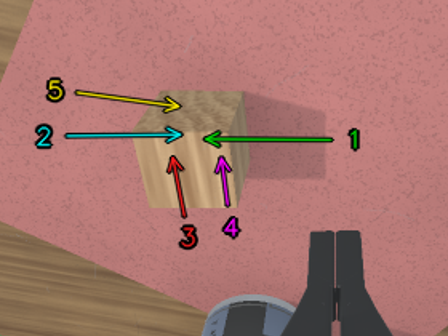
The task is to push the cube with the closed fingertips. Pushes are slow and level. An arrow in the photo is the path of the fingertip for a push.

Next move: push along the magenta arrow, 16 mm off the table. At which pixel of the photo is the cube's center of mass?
[198, 147]

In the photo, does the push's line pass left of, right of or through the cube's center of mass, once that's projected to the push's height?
Right of it

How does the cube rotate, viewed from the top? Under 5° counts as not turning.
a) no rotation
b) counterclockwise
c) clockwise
b
